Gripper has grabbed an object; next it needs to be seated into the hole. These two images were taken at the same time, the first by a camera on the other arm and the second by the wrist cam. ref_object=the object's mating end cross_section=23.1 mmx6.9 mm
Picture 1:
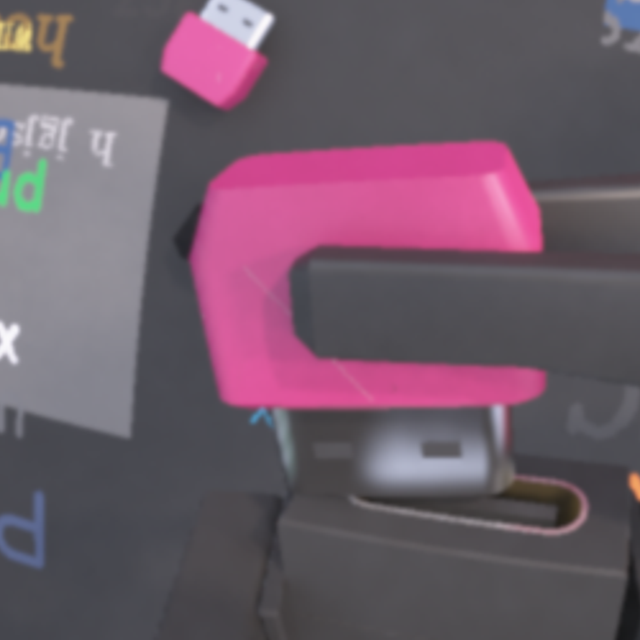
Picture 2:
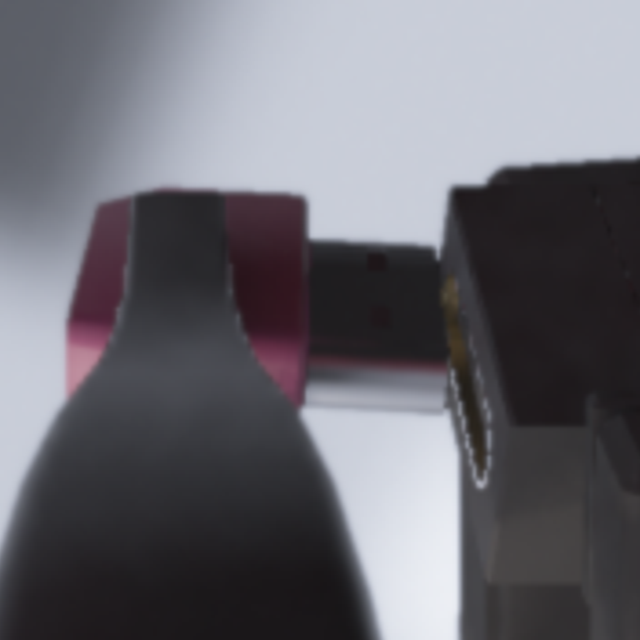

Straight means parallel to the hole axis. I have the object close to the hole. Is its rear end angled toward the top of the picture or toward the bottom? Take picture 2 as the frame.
Top
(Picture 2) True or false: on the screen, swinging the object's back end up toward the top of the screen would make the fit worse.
True
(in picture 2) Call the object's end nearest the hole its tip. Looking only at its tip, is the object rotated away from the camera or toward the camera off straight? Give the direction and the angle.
Toward the camera, 4°
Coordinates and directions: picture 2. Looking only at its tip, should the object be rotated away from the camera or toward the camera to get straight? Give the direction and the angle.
Away from the camera, 4°
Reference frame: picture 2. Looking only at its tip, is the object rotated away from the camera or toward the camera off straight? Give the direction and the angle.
Toward the camera, 4°
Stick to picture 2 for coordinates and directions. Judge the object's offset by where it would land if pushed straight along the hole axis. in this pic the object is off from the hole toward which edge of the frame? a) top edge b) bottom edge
a
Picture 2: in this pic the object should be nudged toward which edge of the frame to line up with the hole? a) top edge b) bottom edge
b
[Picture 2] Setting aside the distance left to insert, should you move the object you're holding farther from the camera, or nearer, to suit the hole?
Nearer
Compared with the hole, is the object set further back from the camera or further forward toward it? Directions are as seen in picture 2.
Further back
